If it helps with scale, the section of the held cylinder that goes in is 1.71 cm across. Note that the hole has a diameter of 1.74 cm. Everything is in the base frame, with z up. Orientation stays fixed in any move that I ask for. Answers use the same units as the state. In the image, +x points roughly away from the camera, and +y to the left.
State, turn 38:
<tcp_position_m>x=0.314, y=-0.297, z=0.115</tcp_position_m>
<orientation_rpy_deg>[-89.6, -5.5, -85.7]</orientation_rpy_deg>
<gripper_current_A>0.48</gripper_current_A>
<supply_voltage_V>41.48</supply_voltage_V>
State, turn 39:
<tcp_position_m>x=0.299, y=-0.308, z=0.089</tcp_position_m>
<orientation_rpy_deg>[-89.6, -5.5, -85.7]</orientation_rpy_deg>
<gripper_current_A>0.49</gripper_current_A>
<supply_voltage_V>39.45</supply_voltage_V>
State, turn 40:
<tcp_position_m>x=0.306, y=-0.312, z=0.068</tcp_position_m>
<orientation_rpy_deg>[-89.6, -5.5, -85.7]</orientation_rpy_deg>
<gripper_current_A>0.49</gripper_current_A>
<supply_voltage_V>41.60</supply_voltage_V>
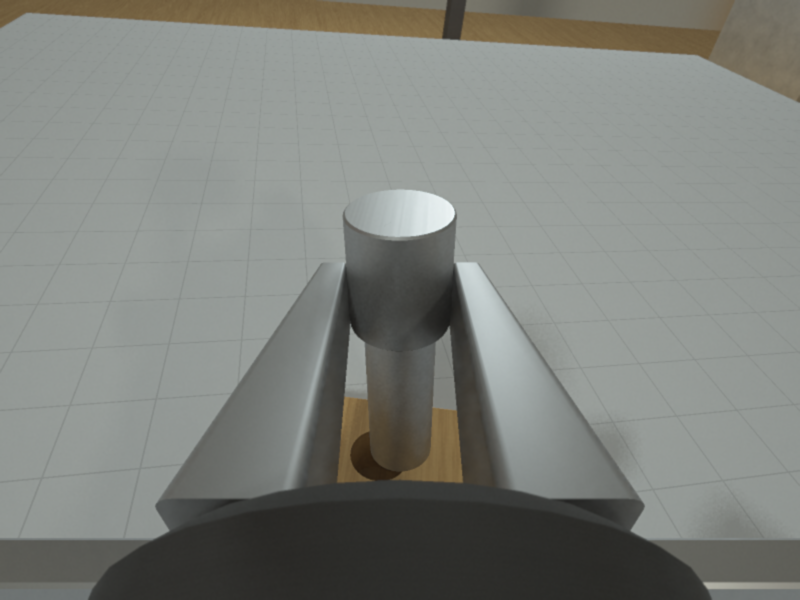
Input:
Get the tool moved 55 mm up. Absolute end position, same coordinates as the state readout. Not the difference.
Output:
x=0.306, y=-0.312, z=0.123
